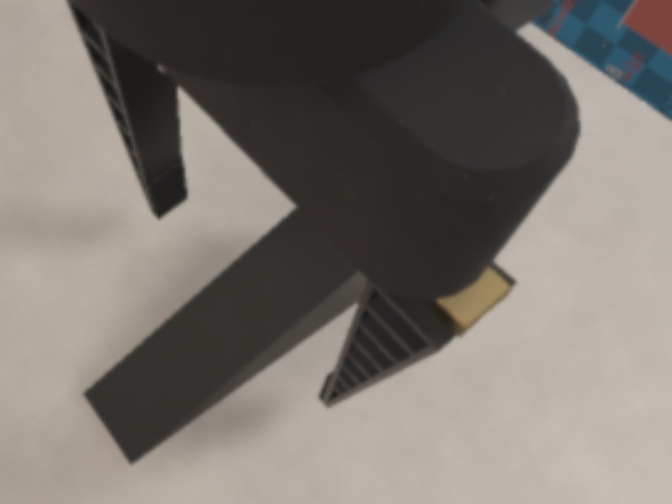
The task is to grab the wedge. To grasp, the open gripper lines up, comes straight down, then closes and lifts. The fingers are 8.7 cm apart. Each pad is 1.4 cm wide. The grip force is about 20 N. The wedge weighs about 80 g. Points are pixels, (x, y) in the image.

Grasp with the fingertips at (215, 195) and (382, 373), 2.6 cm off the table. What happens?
It's held firmly, and lifts cleanly.
